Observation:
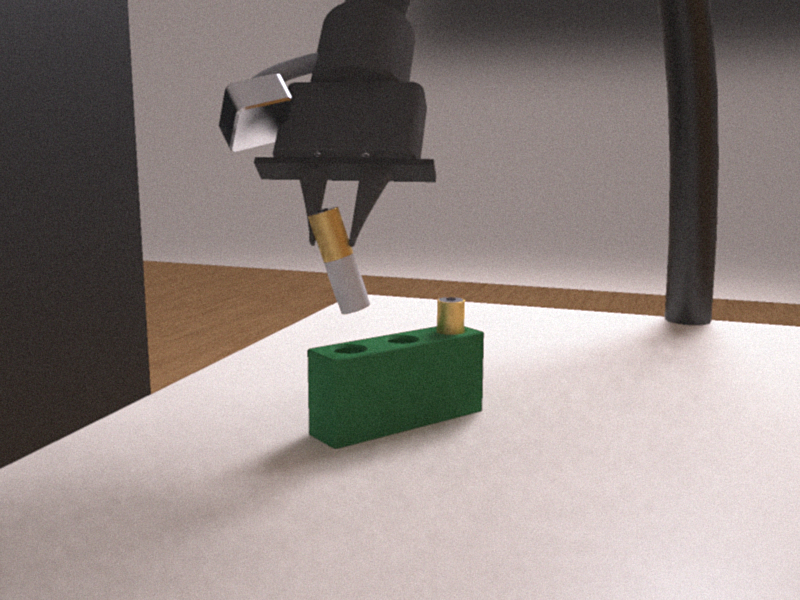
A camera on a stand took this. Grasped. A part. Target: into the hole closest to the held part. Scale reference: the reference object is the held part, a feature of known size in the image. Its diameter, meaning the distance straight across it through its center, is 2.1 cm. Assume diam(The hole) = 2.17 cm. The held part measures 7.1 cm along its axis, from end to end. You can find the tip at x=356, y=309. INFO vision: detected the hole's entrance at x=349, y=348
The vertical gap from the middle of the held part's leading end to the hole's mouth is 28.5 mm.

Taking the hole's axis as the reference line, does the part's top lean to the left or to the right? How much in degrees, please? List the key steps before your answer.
Tip at x=356, y=309
50 mm back along its center line: x=332, y=239
If it were straight, that would be at x=355, y=236
The difference has a component of 23.0 px to the left
At about 1.5 px/mm, that's 23.0 / 1.5 = 15.3 mm
Its top leans asin(15.3 / 50) = 18° that way, so its tip points to the right
Answer: 18 degrees left
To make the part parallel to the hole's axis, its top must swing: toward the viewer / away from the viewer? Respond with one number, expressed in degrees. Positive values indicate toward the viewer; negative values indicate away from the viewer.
+2
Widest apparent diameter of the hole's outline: 31 px
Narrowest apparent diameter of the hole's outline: 8 px
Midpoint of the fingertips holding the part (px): x=331, y=244
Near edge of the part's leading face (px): x=356, y=312
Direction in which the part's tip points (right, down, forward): [0.30, 0.93, 0.18]
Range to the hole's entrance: 59.0 cm
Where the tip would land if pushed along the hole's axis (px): x=356, y=350
